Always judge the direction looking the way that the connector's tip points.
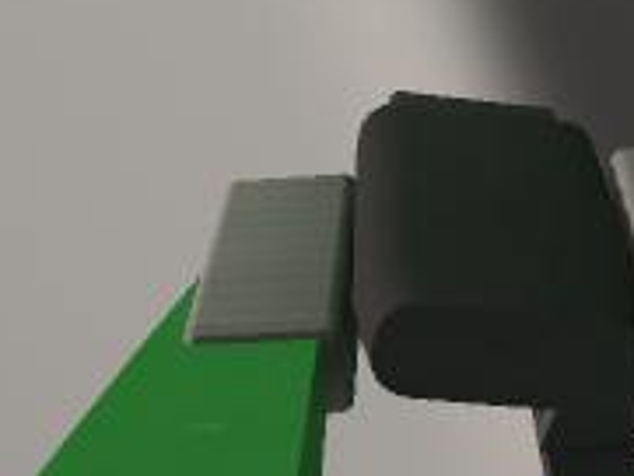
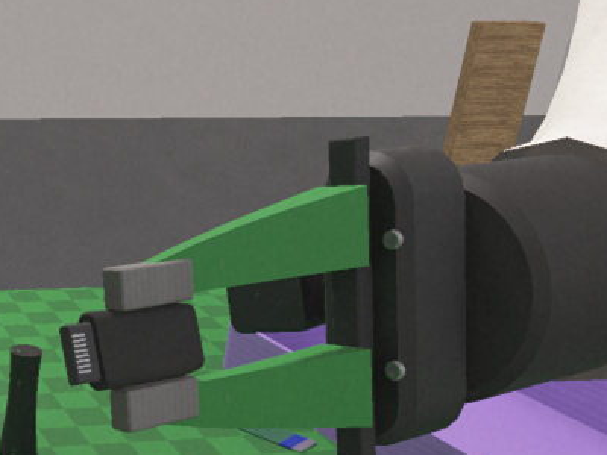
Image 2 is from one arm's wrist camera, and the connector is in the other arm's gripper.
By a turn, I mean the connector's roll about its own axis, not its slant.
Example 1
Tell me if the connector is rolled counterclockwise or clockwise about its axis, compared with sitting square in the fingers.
clockwise
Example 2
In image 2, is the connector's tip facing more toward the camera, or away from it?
toward
